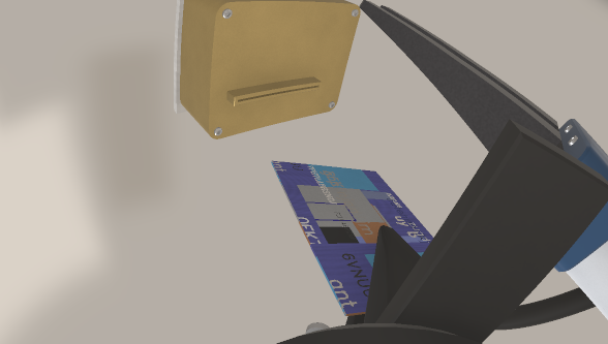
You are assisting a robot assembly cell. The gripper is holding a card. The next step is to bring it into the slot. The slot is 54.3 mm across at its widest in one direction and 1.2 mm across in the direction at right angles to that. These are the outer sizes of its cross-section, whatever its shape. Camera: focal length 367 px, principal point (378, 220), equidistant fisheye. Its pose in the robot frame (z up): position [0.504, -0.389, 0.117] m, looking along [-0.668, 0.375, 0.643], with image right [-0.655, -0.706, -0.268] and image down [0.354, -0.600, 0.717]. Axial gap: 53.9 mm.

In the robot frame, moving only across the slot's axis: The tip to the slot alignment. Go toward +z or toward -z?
-z
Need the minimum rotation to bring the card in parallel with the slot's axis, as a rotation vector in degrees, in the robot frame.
[-8, 0, -22]
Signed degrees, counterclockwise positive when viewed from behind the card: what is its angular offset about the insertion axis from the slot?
-10.4
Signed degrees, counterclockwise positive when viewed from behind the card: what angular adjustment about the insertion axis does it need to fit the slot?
+10.4
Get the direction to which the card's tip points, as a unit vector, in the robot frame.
[-0.37, 0.92, 0.13]
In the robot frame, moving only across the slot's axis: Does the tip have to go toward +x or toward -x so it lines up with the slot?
-x
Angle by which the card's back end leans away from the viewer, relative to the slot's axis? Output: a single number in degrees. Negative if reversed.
-22.0
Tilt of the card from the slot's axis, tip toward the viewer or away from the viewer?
away
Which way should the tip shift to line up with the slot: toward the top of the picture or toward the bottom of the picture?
up
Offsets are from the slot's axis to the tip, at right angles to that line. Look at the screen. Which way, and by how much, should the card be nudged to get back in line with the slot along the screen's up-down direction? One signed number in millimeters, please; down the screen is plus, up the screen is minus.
-15.4 mm
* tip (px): (326, 166)
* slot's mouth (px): (281, 92)
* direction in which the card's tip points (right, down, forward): [-0.44, -0.59, 0.68]
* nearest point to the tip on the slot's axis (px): (346, 140)
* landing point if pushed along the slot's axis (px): (264, 115)
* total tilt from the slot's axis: 23.3 deg
